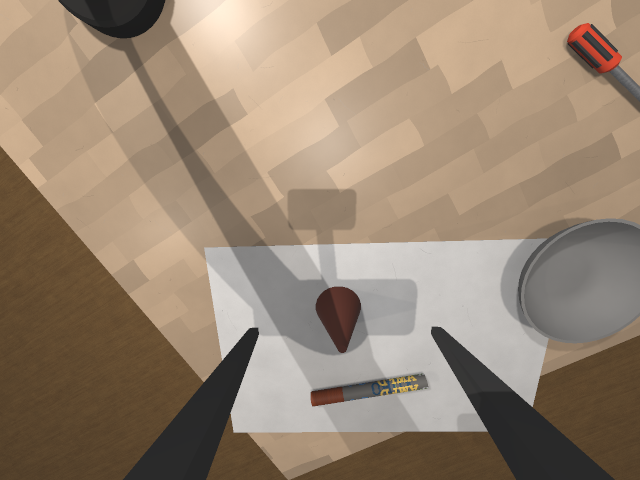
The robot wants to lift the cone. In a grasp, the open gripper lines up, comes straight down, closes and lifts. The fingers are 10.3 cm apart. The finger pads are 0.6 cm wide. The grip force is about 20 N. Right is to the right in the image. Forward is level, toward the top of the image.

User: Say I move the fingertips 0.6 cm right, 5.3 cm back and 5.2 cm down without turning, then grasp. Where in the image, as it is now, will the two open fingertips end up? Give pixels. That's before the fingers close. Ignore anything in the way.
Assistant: [284, 348] and [405, 347]

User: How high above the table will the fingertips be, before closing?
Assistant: 7.4 cm

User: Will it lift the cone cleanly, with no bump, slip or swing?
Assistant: No

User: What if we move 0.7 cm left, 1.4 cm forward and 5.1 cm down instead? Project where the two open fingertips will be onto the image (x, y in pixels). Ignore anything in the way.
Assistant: [265, 274] and [397, 273]

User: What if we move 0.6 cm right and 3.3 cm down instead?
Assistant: [279, 303] and [421, 302]

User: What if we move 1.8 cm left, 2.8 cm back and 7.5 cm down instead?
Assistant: [262, 307] and [374, 306]

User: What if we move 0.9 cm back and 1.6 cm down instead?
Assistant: [265, 328] and [419, 327]

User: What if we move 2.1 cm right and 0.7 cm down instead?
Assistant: [294, 324] and [460, 323]

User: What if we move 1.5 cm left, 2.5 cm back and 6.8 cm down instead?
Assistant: [262, 308] and [378, 307]

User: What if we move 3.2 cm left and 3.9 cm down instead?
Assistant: [229, 298] and [366, 297]

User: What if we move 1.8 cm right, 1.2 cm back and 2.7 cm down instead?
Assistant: [294, 322] and [439, 321]
